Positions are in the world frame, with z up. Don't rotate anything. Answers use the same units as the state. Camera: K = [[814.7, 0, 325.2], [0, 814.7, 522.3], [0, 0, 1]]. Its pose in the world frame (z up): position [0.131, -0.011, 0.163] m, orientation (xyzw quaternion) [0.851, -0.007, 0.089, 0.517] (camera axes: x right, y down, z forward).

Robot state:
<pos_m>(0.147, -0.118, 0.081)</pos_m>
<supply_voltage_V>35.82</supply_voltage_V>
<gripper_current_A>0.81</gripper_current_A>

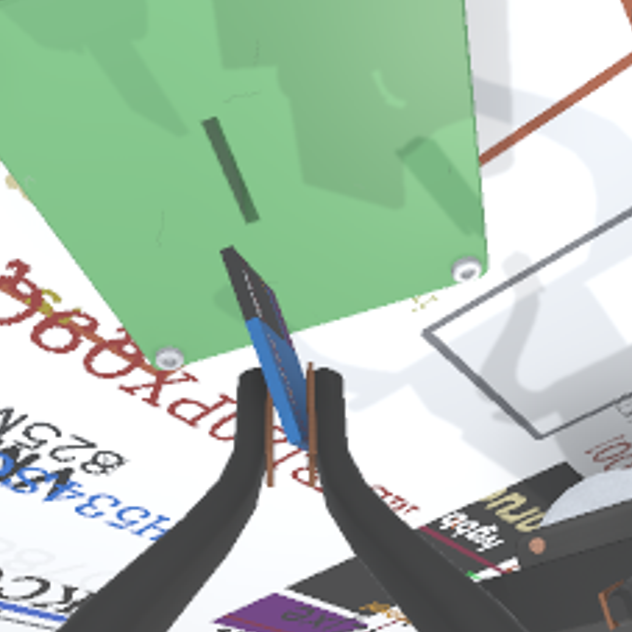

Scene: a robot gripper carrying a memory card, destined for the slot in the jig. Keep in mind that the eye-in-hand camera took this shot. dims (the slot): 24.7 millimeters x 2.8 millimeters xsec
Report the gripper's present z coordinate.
0.081 m

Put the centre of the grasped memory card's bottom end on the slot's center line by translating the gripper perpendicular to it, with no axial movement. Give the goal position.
(0.147, -0.123, 0.081)

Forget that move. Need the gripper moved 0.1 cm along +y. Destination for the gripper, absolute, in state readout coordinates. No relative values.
(0.147, -0.117, 0.081)
